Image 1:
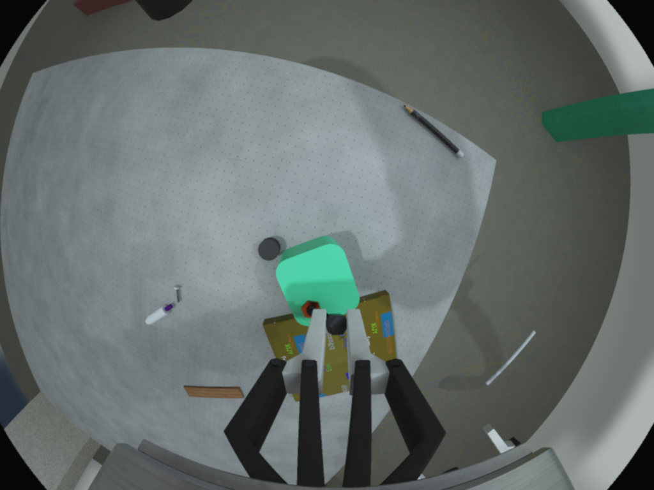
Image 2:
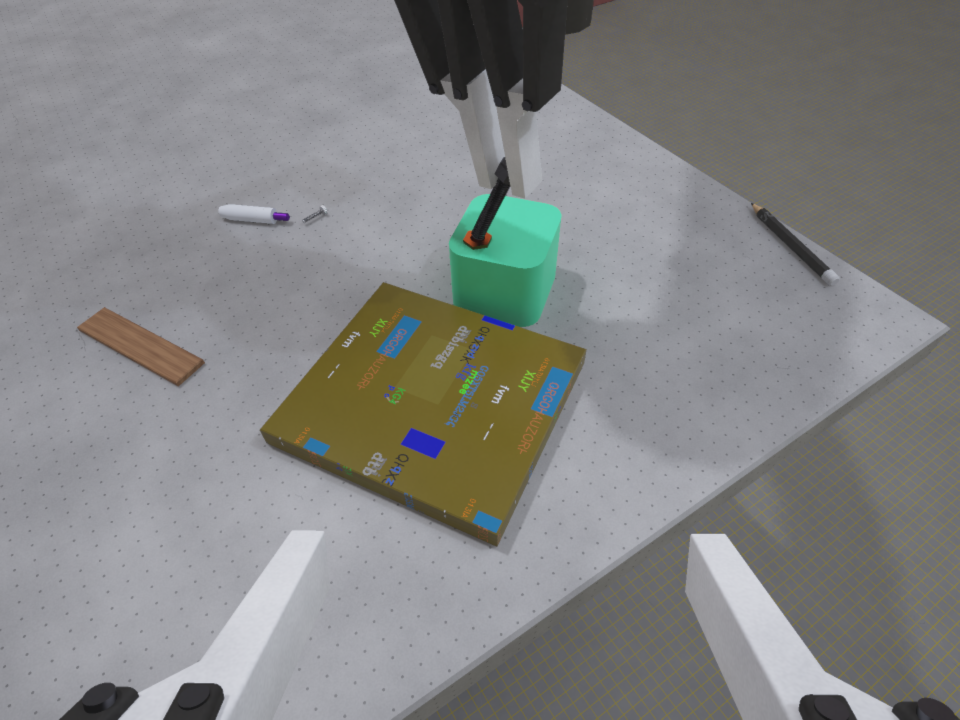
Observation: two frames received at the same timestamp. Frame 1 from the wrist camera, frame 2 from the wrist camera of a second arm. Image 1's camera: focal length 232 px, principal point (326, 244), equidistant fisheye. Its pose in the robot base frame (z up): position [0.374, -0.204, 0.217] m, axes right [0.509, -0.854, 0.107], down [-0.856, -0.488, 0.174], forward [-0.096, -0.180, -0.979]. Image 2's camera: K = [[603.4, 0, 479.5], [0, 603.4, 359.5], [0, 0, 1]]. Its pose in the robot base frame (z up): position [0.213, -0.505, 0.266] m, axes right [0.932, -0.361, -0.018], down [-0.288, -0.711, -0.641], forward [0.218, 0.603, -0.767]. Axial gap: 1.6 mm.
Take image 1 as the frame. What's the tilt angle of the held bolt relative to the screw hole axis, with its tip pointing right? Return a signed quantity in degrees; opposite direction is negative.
-19
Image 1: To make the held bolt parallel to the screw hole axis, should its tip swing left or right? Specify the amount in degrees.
right, 19°
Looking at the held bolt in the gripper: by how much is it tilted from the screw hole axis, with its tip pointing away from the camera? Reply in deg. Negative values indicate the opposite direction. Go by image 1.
13
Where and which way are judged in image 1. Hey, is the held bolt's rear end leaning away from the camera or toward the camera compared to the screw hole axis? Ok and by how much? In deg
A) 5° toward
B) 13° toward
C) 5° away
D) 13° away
B
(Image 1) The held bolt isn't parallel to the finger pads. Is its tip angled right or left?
left
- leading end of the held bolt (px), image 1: (311, 310)
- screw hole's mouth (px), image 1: (311, 310)
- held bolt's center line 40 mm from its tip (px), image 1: (333, 322)
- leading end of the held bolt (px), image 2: (477, 235)
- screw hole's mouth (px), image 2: (477, 237)
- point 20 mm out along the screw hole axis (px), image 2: (476, 208)
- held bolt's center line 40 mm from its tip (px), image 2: (506, 178)
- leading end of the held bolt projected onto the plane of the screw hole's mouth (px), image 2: (477, 237)
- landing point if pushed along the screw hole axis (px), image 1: (311, 310)
